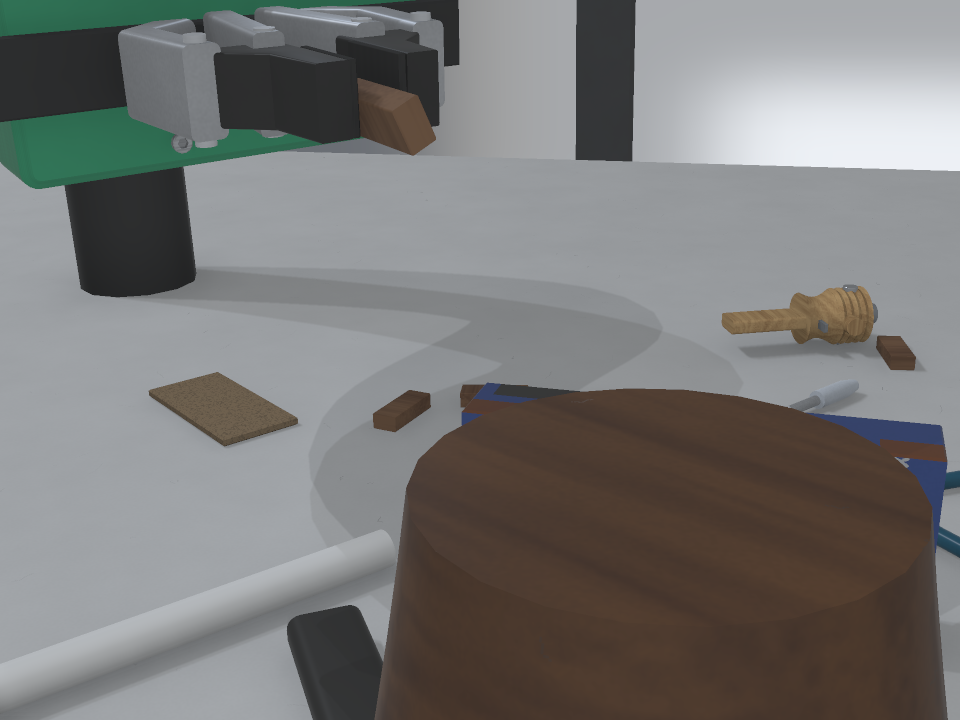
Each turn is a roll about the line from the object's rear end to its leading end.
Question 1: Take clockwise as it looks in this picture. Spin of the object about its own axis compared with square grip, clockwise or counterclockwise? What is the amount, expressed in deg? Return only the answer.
counterclockwise, 24 deg
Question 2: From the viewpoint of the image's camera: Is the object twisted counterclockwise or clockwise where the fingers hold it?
counterclockwise
